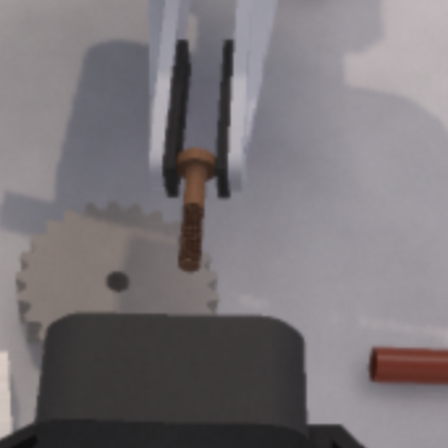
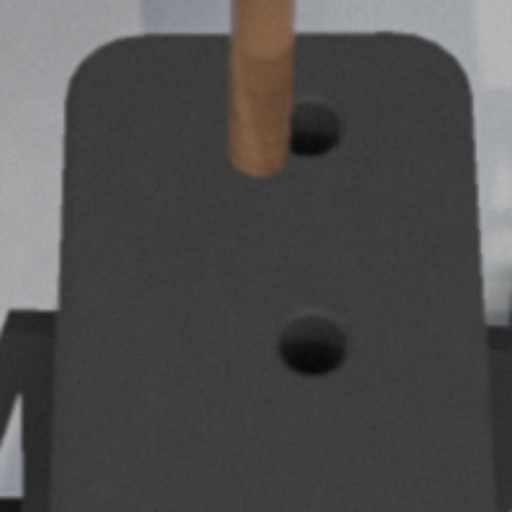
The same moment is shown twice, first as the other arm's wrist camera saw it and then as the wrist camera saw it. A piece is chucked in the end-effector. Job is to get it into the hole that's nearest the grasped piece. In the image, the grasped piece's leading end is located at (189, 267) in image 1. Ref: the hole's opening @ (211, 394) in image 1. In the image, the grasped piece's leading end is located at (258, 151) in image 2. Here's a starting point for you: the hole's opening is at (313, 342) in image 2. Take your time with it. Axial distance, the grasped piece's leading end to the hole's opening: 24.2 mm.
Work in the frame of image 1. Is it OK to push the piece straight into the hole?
Not yet. Shift the piece 4 mm right and 2 mm toward the camera. Then push it straight in.
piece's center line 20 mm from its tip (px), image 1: (196, 173)
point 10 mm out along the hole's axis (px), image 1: (212, 338)
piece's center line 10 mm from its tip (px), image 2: (261, 55)
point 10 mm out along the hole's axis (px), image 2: (317, 278)
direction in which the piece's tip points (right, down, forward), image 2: [0.00, 0.31, 0.95]
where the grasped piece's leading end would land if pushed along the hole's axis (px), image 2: (257, 329)
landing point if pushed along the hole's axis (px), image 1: (183, 397)

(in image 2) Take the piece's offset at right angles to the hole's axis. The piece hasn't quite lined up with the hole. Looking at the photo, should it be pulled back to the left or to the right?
It should be pulled back to the right.

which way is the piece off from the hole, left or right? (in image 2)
left
